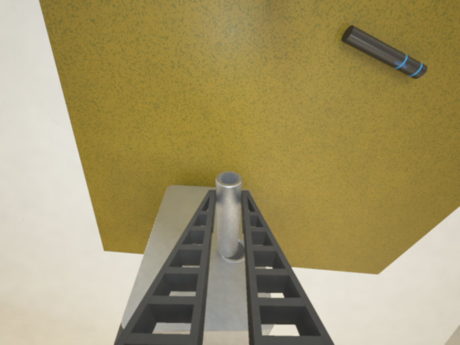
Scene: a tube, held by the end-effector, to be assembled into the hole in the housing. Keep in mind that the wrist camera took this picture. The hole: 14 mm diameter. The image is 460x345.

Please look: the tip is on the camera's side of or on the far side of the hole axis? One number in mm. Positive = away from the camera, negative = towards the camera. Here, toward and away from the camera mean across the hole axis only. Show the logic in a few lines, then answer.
Tip at (227, 248), hole at (234, 248)
Gap along the axis ≈ 0.7 mm
Pushed straight in, it lands at (227, 248)
Its miss has a component of 1.5 px towards the camera
Scale that way ≈ 1.35 px/mm
Offset = 1.5 / 1.35 = 1.1 mm
Answer: -1.1

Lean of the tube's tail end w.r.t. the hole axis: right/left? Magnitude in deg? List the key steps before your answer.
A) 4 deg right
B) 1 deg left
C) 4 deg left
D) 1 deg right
Tip at (227, 248)
50 mm back along its center line: (228, 188)
If it were straight, that would be at (236, 189)
The difference has a component of 7.7 px left
At about 1.97 px/mm, that's 7.7 / 1.97 = 3.9 mm
Its tail end leans asin(3.9 / 50) = 4° that way, so its tip points right
Answer: C

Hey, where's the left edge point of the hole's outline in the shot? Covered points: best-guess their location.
(223, 246)

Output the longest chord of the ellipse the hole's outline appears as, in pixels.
21

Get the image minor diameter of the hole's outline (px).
19
